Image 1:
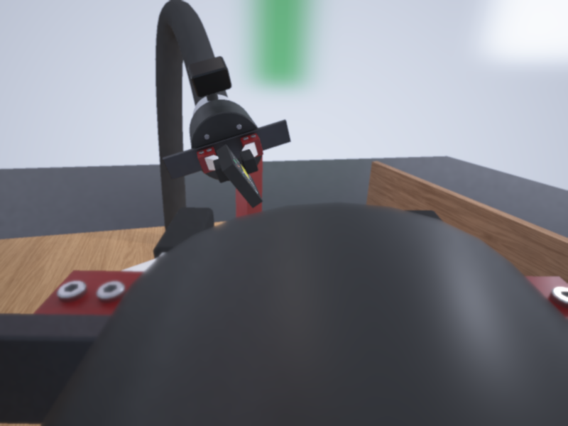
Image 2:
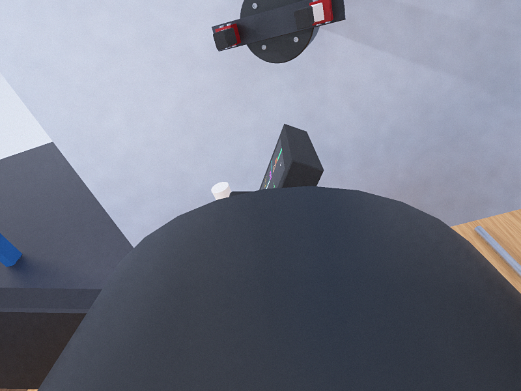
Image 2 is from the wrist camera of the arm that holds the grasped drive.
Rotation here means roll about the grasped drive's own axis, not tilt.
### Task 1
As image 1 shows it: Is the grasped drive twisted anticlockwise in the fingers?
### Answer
Yes

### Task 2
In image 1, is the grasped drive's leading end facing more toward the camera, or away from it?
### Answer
Toward
